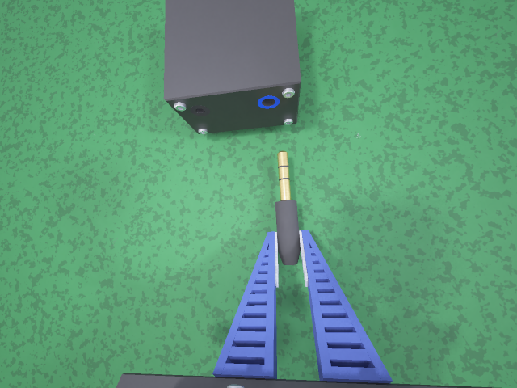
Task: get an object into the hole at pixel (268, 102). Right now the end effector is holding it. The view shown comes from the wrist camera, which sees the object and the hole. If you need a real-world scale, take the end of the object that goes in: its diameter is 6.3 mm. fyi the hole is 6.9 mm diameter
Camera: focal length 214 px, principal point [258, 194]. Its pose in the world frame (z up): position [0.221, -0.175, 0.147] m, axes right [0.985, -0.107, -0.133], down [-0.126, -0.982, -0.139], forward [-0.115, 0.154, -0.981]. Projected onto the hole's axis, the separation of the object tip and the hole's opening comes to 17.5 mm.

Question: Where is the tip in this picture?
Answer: [282, 152]
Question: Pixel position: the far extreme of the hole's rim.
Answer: [268, 106]
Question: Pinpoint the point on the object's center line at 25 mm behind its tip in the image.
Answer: [285, 193]
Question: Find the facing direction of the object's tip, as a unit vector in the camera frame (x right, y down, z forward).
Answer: [-0.05, -0.99, 0.15]
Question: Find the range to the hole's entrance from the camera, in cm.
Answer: 11.6 cm
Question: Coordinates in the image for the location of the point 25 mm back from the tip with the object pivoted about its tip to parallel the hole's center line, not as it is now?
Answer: [285, 193]
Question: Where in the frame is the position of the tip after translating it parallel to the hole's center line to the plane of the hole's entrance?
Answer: [280, 124]
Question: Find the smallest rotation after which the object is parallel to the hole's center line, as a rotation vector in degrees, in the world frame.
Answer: [0, 0, 0]
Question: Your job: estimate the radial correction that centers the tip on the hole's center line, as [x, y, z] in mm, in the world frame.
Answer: [-5.1, 0.3, 25.3]
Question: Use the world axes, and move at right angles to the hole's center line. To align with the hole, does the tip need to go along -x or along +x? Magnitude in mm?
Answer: 5 mm -x
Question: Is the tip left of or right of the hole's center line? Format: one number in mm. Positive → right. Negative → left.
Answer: +6
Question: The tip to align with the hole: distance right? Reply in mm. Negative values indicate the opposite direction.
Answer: -6
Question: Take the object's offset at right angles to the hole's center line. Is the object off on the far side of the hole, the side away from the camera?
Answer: Yes
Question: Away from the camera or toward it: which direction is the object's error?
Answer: Away from the camera.
